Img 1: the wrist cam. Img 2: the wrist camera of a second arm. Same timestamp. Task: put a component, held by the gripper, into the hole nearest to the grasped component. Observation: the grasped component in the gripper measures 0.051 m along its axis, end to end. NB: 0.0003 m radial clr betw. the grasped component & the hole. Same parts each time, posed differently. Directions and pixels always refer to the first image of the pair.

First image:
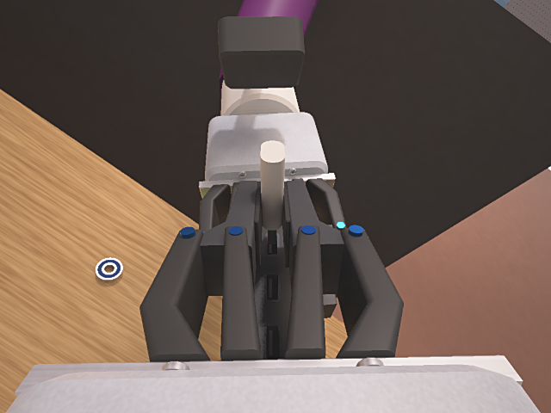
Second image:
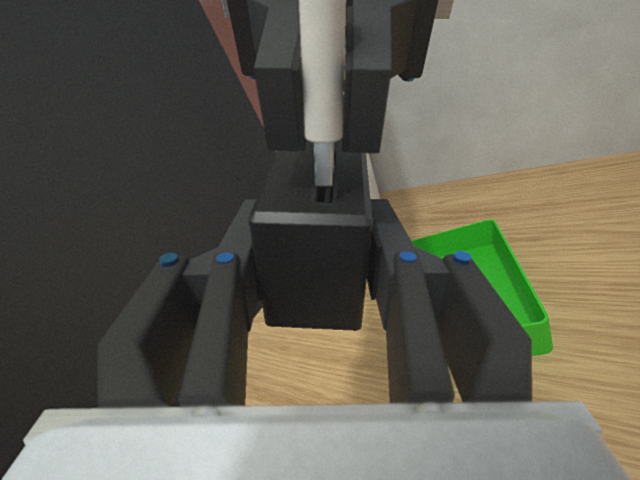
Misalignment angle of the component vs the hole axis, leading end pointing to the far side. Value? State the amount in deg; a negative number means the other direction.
1
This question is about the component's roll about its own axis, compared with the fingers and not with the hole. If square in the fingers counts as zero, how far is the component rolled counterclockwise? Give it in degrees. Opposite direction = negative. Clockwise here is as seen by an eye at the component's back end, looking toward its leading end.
0
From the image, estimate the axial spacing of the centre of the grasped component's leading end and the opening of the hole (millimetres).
5.7

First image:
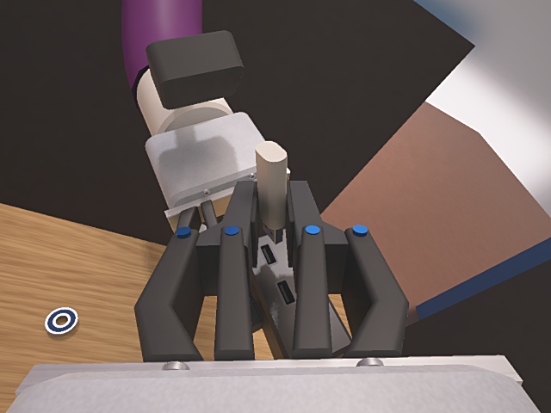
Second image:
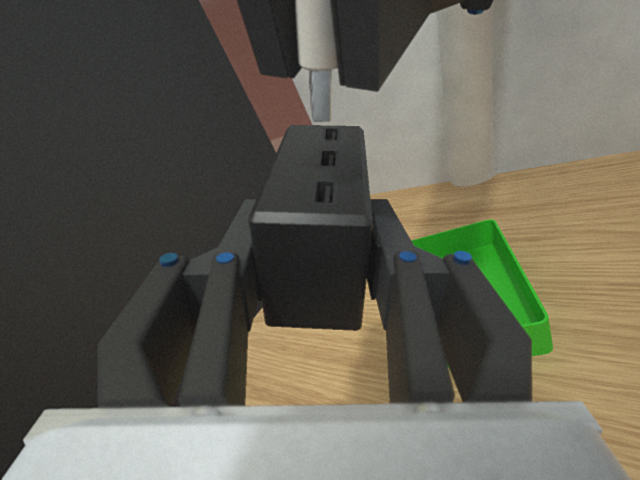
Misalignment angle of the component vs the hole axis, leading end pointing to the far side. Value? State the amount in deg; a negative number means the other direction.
-6
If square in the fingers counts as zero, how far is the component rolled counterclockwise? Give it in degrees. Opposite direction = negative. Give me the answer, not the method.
32
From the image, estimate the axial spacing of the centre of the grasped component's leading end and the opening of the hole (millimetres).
22.1

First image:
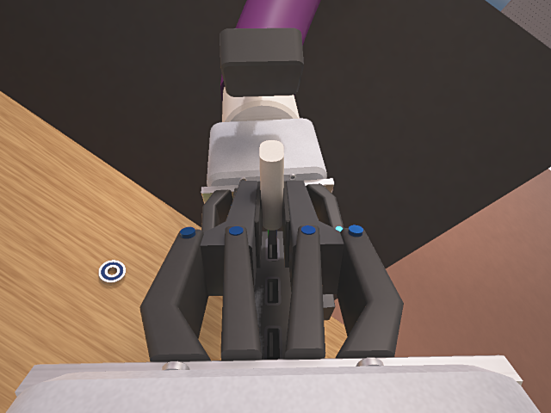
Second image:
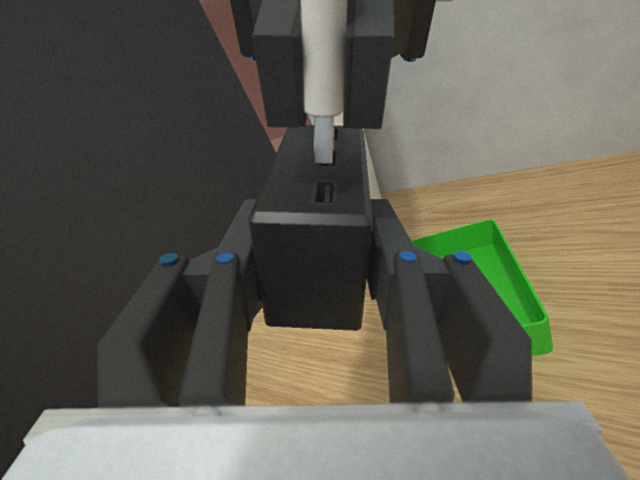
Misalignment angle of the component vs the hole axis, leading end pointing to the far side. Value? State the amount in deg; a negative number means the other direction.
0
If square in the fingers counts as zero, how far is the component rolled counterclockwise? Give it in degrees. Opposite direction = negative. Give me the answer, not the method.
0
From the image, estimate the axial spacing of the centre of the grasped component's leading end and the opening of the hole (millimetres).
11.5
